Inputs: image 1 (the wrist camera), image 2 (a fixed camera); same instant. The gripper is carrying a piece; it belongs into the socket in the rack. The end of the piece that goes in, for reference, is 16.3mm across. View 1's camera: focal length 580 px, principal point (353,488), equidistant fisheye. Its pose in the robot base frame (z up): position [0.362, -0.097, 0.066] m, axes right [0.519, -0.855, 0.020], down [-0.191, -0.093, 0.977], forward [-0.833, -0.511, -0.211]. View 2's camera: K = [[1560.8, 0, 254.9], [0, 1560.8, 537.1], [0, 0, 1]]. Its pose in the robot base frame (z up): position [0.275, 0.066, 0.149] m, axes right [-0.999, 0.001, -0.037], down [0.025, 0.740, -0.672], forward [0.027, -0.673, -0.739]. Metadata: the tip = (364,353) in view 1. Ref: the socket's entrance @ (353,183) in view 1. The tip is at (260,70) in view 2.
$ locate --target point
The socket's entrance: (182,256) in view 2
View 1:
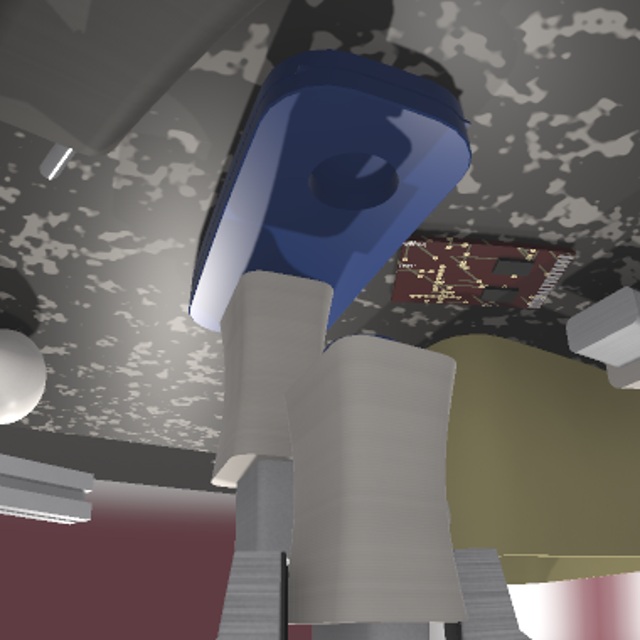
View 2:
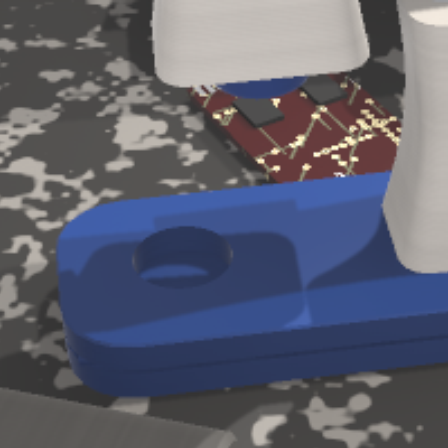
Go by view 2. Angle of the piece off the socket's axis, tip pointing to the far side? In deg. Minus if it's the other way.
+2
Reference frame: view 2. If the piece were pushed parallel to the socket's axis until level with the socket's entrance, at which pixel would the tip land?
(266,217)
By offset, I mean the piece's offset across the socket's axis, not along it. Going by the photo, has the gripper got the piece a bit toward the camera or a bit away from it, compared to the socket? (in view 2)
A bit away from the camera, 9 mm.
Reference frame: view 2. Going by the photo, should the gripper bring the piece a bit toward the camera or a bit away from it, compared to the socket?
A bit toward the camera, 9 mm.
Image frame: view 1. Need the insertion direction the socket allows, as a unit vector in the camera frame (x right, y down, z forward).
[-0.02, -0.98, 0.21]
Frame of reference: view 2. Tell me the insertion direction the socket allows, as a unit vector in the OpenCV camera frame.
[0.04, 0.67, 0.74]
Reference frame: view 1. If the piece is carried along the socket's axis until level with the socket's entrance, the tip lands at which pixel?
(361,236)
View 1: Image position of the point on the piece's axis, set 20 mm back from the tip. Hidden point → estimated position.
(365,454)
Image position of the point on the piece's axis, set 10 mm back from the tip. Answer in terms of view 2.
(257,12)
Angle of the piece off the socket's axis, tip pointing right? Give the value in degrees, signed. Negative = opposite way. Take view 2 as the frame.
+1
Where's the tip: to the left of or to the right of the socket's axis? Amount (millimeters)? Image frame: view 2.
14 mm right
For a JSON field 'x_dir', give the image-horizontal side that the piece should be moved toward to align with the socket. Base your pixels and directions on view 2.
left
